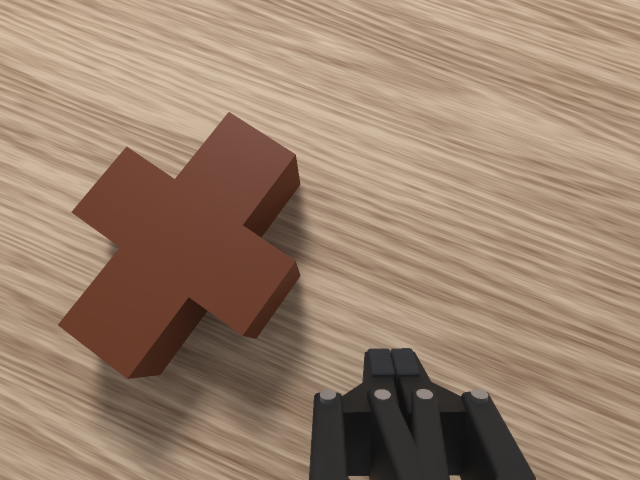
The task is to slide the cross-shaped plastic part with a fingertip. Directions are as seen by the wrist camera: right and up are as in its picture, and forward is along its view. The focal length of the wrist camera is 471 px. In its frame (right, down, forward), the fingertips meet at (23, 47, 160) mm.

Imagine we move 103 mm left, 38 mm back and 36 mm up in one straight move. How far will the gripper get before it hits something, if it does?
All the way

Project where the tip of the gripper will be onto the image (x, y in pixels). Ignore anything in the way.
(13, 283)
